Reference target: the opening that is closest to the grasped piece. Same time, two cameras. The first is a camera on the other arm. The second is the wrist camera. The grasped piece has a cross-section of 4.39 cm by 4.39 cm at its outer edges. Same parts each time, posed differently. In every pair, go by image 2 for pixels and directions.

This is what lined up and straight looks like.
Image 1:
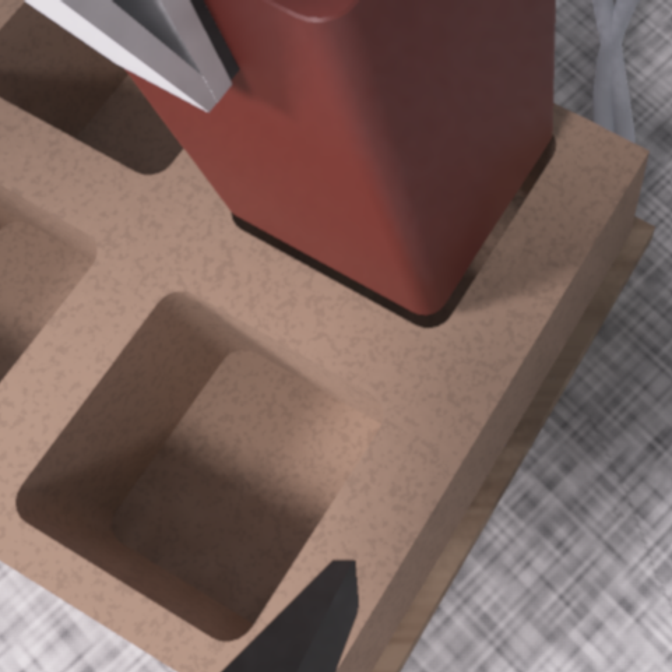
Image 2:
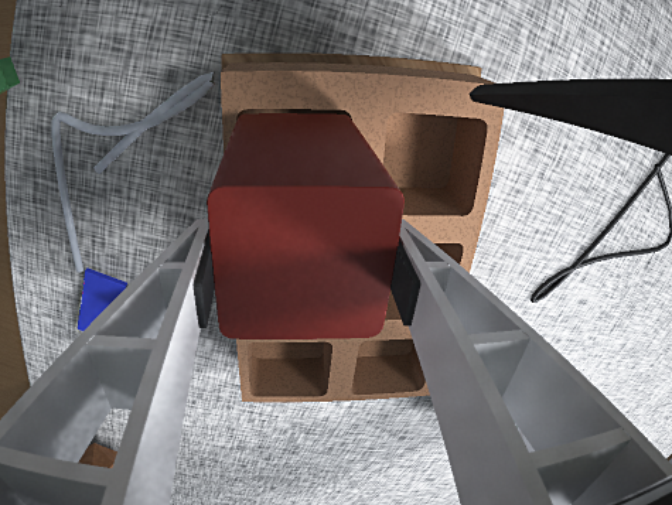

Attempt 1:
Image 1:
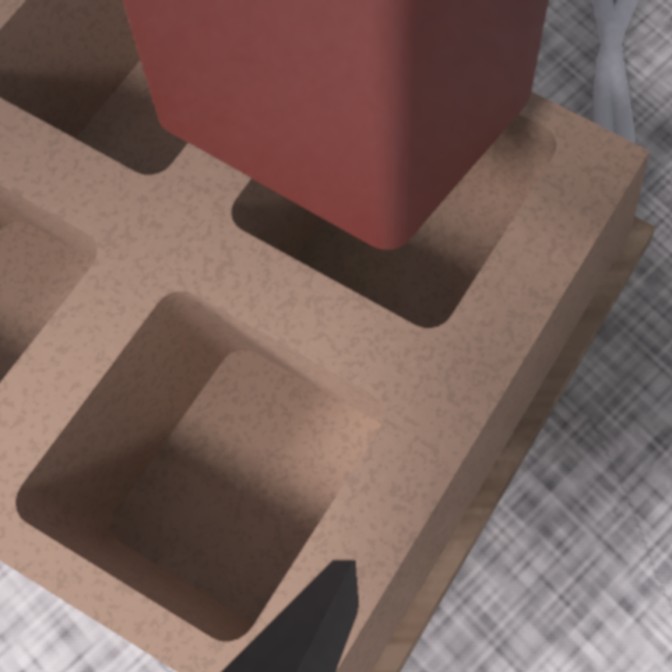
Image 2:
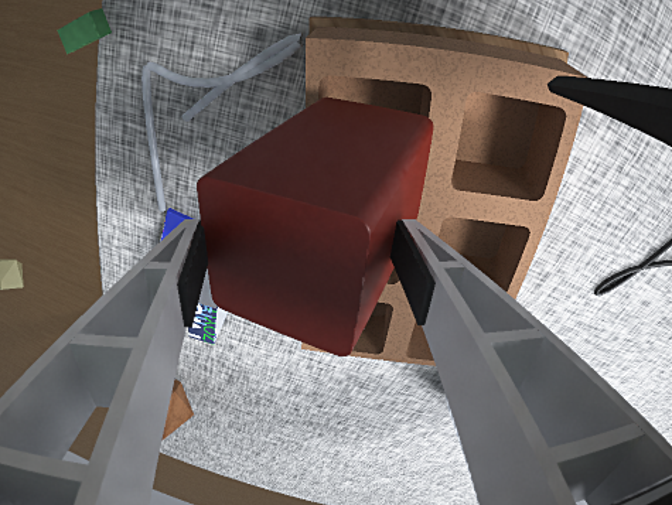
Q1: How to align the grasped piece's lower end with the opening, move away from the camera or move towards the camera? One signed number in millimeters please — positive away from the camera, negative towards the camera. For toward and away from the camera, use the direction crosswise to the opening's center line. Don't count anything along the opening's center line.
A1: -4

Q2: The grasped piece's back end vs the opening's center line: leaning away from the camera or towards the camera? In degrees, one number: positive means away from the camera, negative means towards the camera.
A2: -1
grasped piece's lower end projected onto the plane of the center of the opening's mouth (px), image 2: [371, 140]
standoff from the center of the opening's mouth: 19 mm

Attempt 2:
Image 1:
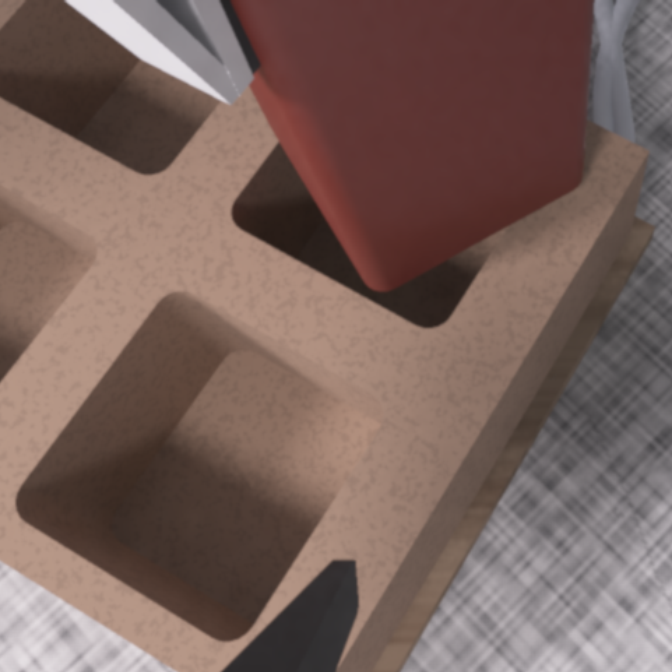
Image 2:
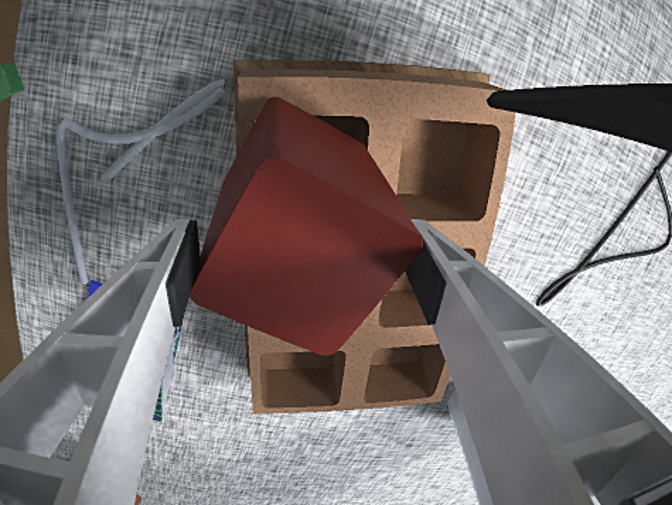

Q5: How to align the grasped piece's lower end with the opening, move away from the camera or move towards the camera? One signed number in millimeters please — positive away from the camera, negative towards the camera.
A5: 4

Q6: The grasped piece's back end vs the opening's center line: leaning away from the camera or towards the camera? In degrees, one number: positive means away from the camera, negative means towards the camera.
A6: 1
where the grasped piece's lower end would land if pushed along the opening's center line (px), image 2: [293, 166]
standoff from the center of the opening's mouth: 2 mm

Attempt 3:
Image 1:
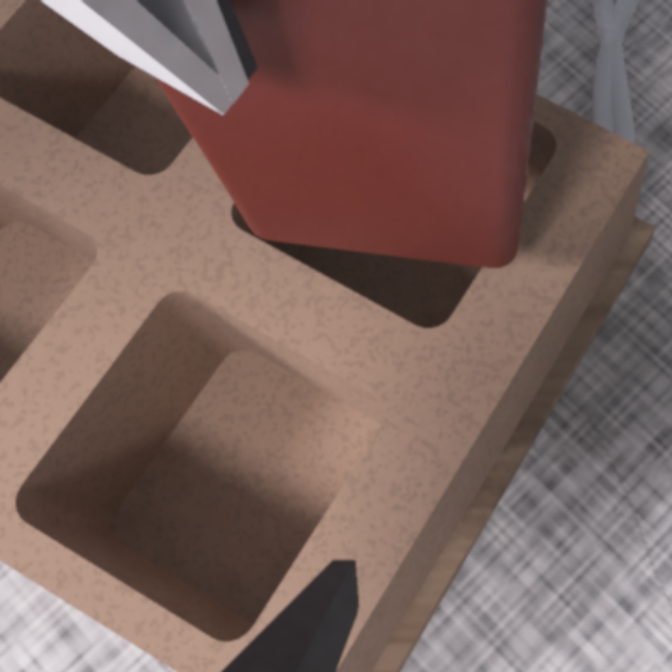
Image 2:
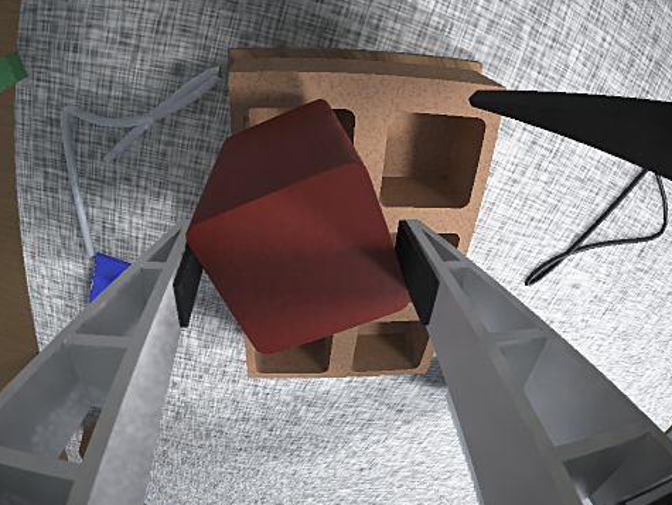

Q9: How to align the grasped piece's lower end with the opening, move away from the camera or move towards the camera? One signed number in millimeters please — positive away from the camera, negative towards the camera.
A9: 2

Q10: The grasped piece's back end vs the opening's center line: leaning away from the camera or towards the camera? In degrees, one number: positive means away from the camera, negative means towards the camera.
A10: -5
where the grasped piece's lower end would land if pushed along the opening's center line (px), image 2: [293, 155]
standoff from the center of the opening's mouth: 12 mm

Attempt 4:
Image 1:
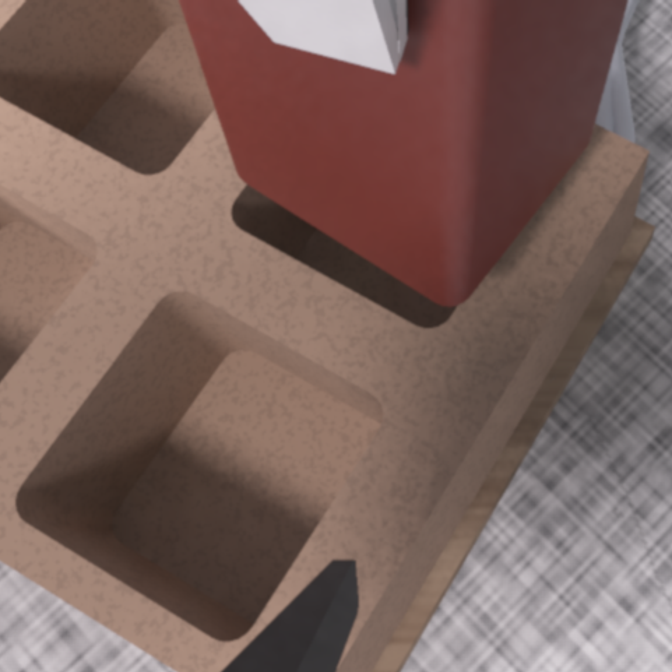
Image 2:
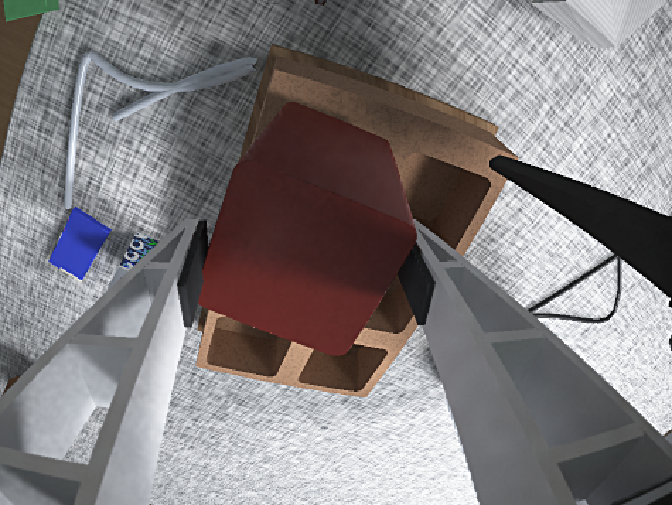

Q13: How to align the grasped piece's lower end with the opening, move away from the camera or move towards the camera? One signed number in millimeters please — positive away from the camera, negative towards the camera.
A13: 7

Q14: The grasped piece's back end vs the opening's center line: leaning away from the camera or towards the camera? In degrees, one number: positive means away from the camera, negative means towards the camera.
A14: -7
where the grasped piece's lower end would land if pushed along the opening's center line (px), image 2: [317, 156]
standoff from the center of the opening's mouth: 14 mm

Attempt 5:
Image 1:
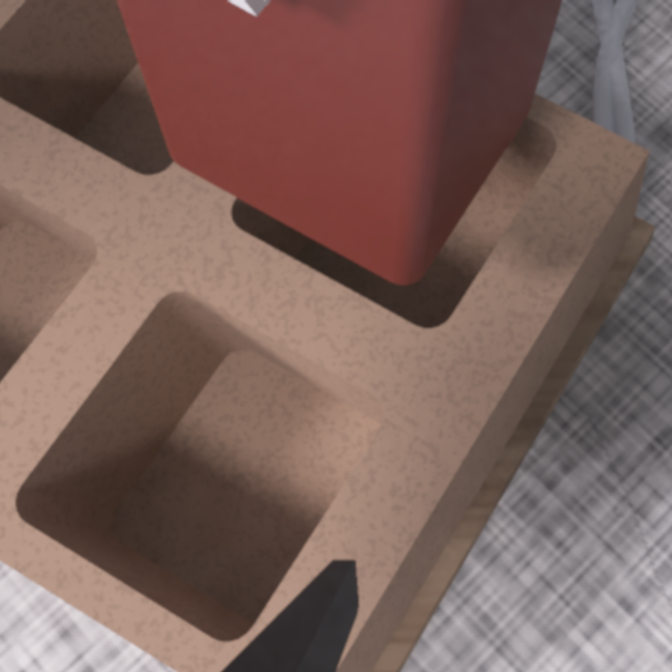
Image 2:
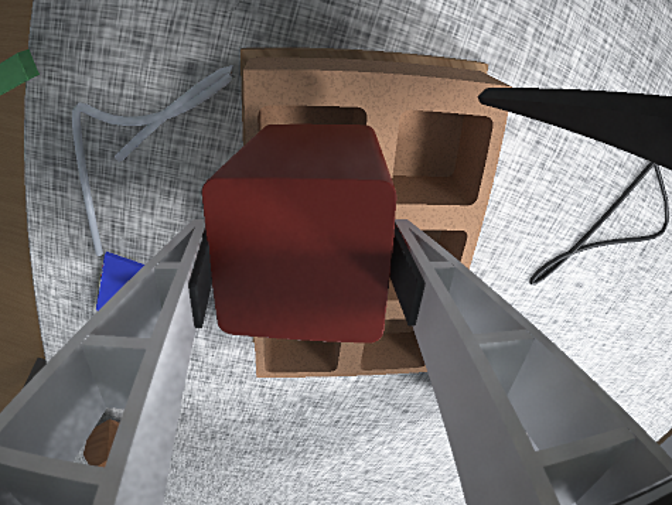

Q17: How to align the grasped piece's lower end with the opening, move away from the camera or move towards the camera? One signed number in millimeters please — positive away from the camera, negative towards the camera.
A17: -3

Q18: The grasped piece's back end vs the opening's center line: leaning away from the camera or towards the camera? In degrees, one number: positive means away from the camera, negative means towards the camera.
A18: -10
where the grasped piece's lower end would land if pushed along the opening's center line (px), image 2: [315, 162]
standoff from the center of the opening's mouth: 17 mm
